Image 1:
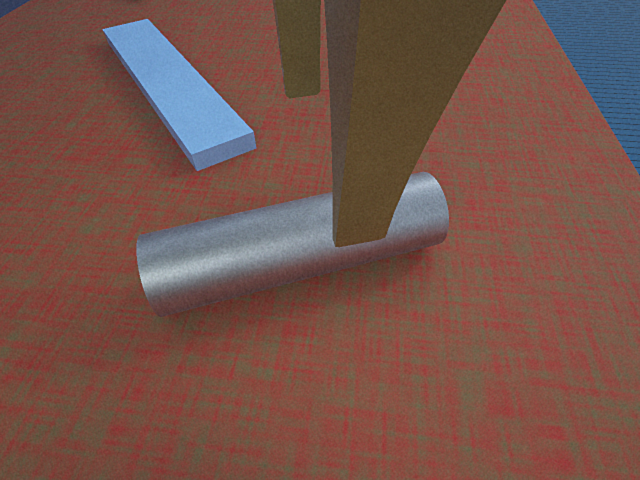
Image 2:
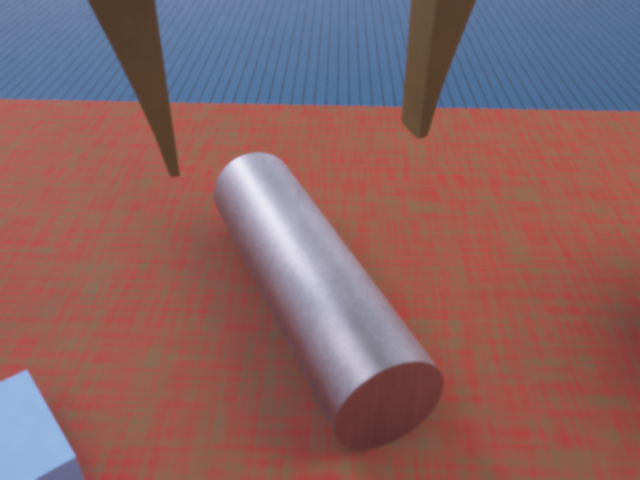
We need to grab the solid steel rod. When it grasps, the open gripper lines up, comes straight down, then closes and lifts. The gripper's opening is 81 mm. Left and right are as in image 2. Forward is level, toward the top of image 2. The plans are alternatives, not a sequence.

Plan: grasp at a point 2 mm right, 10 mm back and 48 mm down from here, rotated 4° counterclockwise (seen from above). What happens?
It's held firmly, and lifts cleanly.

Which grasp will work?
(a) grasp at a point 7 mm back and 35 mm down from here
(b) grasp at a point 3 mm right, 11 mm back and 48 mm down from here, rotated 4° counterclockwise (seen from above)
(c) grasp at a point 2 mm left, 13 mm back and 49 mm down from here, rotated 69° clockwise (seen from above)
(b)

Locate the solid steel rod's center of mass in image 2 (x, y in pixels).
[307, 275]

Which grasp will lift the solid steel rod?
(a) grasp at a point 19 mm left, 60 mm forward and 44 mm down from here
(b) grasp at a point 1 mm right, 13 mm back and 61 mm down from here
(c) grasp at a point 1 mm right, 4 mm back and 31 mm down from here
(b)

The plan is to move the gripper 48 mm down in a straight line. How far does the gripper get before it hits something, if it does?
All the way
